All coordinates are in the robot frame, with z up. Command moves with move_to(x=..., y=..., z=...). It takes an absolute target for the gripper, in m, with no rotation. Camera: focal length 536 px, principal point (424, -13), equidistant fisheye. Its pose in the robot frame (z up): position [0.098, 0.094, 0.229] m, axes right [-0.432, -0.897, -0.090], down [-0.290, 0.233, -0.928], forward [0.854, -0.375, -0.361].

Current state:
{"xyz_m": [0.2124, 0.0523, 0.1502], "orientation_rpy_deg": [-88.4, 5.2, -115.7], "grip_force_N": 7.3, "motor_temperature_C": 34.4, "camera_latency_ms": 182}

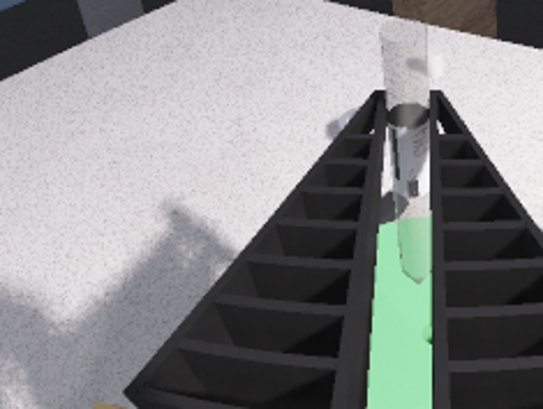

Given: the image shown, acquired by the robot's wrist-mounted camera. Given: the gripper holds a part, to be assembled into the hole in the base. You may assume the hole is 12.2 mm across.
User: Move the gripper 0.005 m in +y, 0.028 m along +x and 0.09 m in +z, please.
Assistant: move_to(x=0.2404, y=0.0573, z=0.2402)
